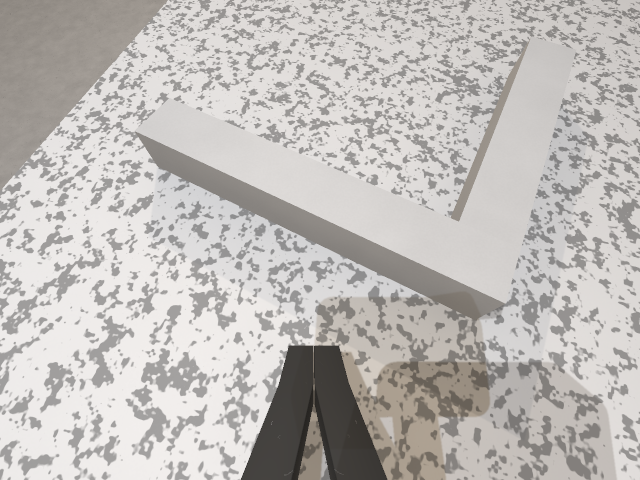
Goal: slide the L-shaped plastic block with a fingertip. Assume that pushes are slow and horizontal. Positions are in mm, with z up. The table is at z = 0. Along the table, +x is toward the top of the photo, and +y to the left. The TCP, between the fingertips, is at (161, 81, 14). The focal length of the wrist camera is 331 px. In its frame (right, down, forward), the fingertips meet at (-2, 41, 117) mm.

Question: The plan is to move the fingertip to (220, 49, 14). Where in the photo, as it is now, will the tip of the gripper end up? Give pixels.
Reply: (387, 211)

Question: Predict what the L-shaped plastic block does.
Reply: It slides along with almost no turn.

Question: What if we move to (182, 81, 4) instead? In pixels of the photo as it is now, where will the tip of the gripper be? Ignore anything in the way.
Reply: (314, 303)
